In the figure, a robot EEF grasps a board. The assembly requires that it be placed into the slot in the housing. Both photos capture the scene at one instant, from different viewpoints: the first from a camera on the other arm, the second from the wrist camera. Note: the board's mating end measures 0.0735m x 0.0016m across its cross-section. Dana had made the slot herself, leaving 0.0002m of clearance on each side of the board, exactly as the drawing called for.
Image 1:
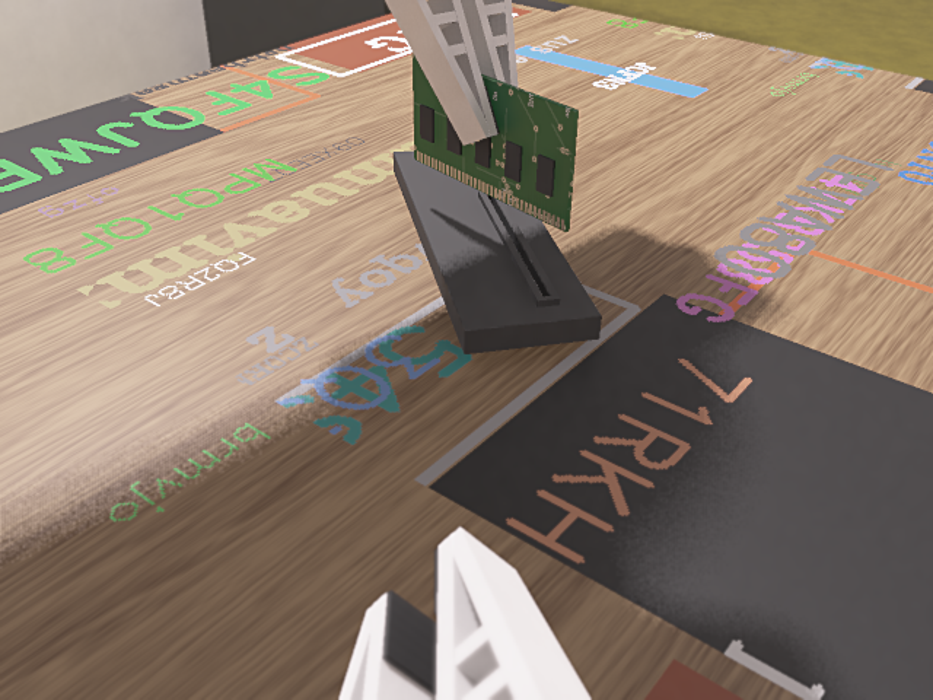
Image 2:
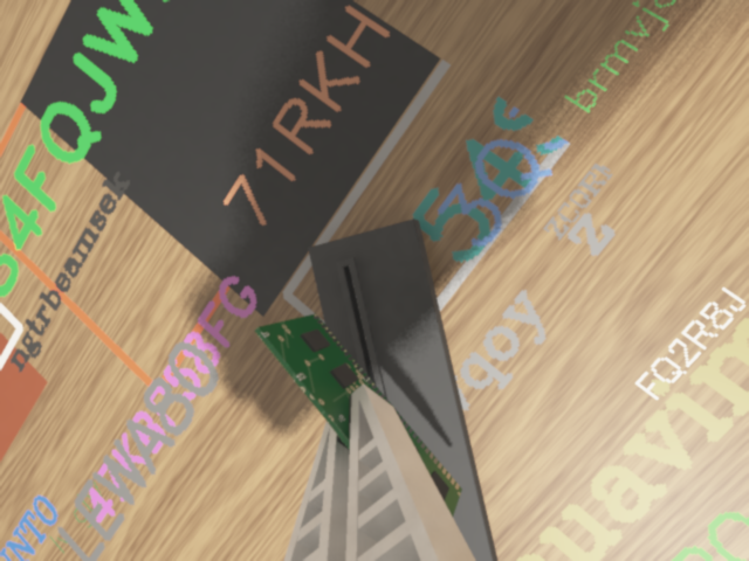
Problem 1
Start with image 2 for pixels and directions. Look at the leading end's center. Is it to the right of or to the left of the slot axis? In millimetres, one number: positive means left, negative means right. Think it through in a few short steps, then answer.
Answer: Leading end at (384, 399), slot at (368, 367)
Gap along the axis ≈ 13.0 mm
Pushed straight in, it lands at (395, 389)
Its miss has a component of 26.7 px right
Scale that way ≈ 2.71 px/mm
Offset = 26.7 / 2.71 = 9.9 mm
Final answer: -9.9

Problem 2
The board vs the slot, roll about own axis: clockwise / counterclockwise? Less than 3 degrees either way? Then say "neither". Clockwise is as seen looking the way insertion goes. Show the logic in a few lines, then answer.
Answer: Across its leading end, its midline runs from (317, 318) to (457, 486)
Matched to the slot, that would run from (361, 294) to (408, 505)
So it's rolled about 29° counterclockwise
Final answer: counterclockwise

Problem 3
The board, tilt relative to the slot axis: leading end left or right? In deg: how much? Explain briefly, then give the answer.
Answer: Leading end at (384, 399)
30 mm back along its center line: (353, 426)
If it were straight, that would be at (353, 427)
The difference has a component of 0.4 px right
At about 3.46 px/mm, that's 0.4 / 3.46 = 0.1 mm
Its tail end leans asin(0.1 / 30) = 0° that way
Final answer: 0 degrees

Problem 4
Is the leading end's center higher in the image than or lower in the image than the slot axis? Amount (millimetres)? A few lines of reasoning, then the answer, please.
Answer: Leading end at (384, 399), slot at (368, 367)
Gap along the axis ≈ 13.0 mm
Pushed straight in, it lands at (395, 389)
Its miss has a component of 20.7 px toward the bottom of the picture
Scale that way ≈ 2.8 px/mm
Offset = 20.7 / 2.8 = 7.4 mm
Final answer: lower, 7.4 mm
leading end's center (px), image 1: (486, 193)
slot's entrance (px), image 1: (515, 239)
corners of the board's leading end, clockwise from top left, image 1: (417, 161), (420, 160), (565, 229), (562, 231)
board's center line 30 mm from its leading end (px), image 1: (488, 105)
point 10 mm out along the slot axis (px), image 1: (516, 211)
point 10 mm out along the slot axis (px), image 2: (359, 373)
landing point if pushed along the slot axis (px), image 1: (485, 228)
